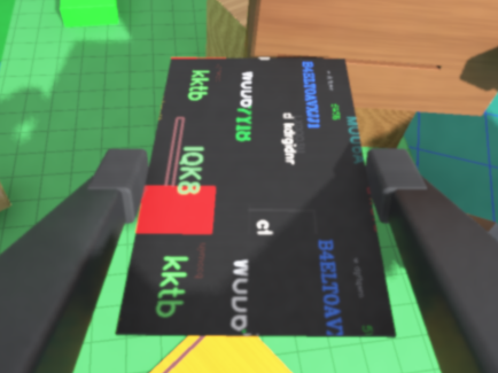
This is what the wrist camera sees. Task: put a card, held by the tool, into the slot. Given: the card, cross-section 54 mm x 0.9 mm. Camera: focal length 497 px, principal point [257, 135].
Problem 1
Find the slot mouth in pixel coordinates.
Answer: [359, 62]
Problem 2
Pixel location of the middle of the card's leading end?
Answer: [258, 58]
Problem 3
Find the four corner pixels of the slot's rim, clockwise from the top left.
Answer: [279, 54], [439, 66], [437, 69], [279, 58]
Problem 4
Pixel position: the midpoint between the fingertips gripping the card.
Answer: [257, 164]
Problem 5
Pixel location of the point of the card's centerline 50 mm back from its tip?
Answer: [256, 186]
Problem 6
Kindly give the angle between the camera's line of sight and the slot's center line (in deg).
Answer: 45 deg
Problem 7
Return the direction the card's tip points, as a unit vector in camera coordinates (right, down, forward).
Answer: [0.01, -0.73, 0.69]
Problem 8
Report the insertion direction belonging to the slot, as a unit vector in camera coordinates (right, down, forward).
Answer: [0.01, -0.79, 0.61]
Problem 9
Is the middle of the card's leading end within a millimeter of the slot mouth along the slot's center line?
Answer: No
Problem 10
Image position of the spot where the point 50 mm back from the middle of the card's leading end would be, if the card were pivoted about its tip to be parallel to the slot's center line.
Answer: [256, 198]
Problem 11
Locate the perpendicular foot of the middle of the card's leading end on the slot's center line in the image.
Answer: [362, 76]
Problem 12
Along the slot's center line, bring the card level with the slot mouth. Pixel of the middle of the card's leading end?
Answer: [258, 44]
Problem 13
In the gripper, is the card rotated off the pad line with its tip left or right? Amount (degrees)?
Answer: 0 deg
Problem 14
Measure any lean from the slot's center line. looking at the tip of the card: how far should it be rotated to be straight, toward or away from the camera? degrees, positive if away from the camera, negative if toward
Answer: -6°
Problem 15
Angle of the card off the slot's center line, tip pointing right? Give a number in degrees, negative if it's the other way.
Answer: -1
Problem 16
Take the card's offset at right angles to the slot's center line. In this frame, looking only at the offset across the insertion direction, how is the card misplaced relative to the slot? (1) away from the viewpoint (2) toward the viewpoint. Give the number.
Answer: 2
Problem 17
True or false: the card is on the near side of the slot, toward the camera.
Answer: True
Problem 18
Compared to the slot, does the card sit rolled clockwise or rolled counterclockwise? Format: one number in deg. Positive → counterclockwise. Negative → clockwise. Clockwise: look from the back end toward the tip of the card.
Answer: 5
